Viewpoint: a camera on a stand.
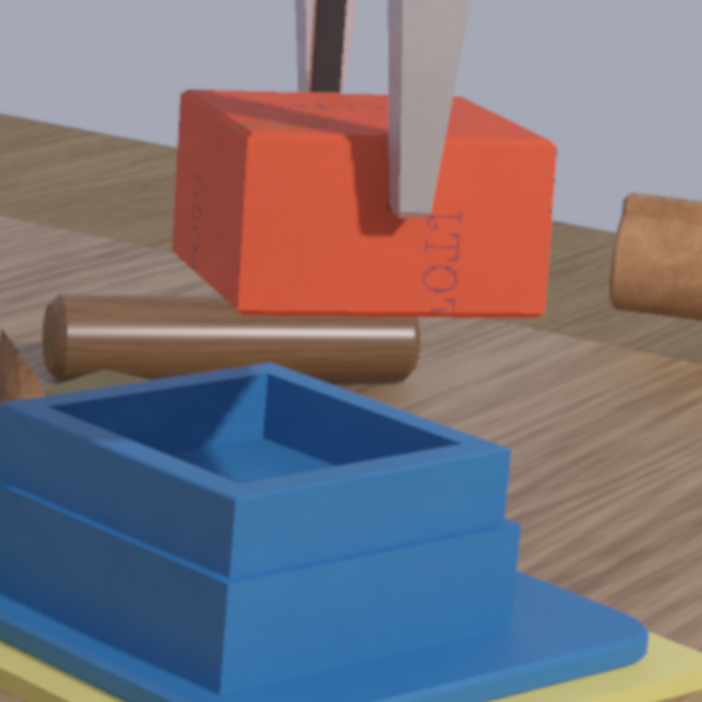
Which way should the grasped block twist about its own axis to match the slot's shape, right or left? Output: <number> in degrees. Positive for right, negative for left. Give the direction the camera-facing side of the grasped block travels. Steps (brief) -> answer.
Across its bottom, its midline runs from [209, 285] to [491, 288]
Matched to the slot, that would run from [242, 299] to [455, 275]
So it's rolled about 28° left
So: 28
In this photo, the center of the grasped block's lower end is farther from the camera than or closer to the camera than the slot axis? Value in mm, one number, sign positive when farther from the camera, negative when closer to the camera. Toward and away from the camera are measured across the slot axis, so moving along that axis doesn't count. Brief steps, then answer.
Bottom at [351, 287], slot at [254, 425]
Gap along the axis ≈ 30.6 mm
Pushed straight in, it lands at [335, 477]
Its miss has a component of 45.4 px closer to the camera
Scale that way ≈ 1.72 px/mm
Offset = 45.4 / 1.72 = 26.4 mm
So: -26.4
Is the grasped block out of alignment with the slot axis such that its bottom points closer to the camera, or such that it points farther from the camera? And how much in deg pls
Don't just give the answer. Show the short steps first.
If it were straight, the grasped block would be seen about 77° from end-on
It's seen about 79° from end-on
Its upper end leans 79 - 77 = 2° farther from the camera, so its bottom points closer to the camera
So: Closer, 2°
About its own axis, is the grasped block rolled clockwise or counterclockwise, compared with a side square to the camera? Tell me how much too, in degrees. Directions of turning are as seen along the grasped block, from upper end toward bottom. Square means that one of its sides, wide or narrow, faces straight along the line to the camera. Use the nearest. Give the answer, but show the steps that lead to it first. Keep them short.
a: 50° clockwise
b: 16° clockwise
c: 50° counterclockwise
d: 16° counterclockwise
Across its bottom, its midline runs from [209, 285] to [491, 288]
Square to the camera, that would run from [206, 277] to [497, 296]
So it's rolled about 16° counterclockwise
So: d
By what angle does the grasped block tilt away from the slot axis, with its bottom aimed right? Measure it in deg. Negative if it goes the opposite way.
1
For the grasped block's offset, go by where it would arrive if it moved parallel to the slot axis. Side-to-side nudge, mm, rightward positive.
-13.7 mm
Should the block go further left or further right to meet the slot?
left
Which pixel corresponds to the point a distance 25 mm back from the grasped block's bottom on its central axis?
[362, 125]
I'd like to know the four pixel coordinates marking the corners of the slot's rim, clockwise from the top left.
[46, 406], [267, 373], [462, 443], [239, 483]
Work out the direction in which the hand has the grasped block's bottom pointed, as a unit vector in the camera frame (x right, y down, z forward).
[-0.06, 0.97, 0.23]
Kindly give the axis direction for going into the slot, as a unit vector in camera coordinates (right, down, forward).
[-0.08, 0.96, 0.27]
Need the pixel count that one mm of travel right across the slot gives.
6.1
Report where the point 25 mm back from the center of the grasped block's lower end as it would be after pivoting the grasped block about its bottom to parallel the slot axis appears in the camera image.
[365, 127]
